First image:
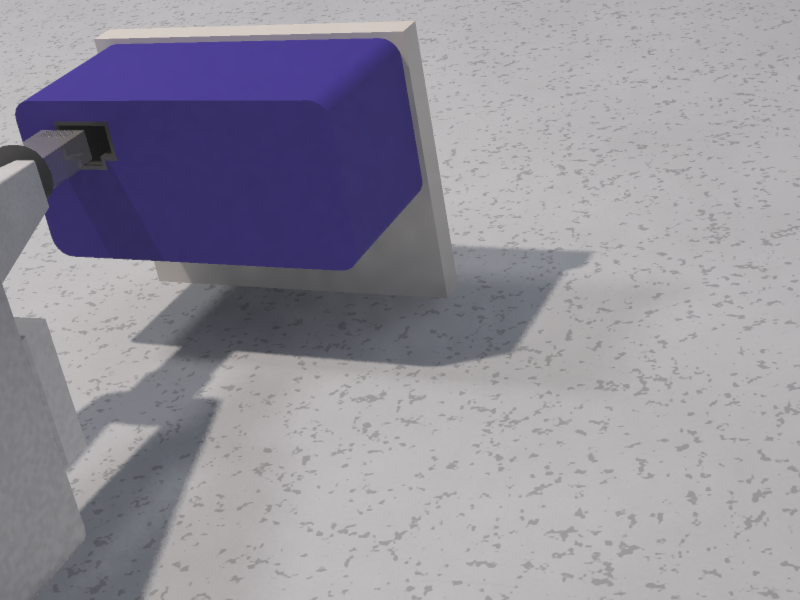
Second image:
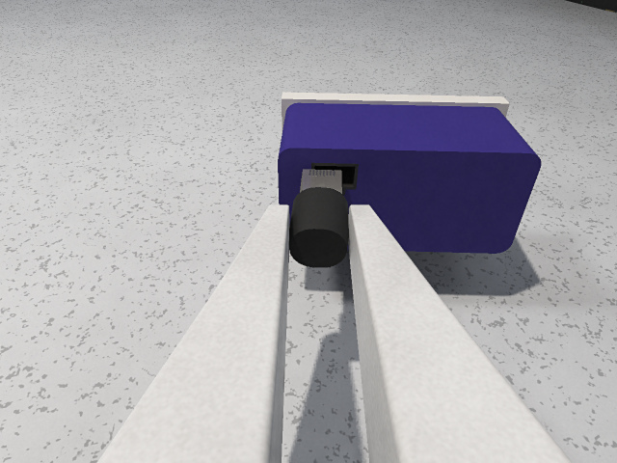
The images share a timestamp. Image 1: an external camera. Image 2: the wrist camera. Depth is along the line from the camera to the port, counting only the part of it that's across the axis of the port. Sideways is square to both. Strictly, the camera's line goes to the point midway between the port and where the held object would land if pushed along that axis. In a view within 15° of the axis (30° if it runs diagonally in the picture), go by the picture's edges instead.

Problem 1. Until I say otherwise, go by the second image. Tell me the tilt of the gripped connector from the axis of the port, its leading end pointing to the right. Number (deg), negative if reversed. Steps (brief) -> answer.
Leading end at [322, 178]
30 mm back along its center line: [318, 240]
If it were straight, that would be at [322, 240]
The difference has a component of 3.6 px to the left
At about 4.04 px/mm, that's 3.6 / 4.04 = 0.9 mm
Its back end leans asin(0.9 / 30) = 2° that way, so its leading end points to the right
Answer: 2

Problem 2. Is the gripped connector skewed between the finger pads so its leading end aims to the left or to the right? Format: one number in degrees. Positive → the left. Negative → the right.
-3
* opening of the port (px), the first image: [85, 141]
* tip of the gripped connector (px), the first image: [67, 144]
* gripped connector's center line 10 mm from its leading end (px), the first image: [39, 163]
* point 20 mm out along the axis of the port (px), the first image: [30, 180]
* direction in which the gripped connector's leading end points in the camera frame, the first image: [0.42, -0.48, 0.77]
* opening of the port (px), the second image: [334, 176]
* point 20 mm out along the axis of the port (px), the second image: [336, 214]
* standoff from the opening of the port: 1.5 mm
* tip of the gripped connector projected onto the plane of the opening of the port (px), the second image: [322, 176]
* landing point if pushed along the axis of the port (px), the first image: [71, 141]

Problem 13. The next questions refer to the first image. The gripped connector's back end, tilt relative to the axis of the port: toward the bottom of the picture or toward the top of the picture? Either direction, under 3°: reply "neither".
neither
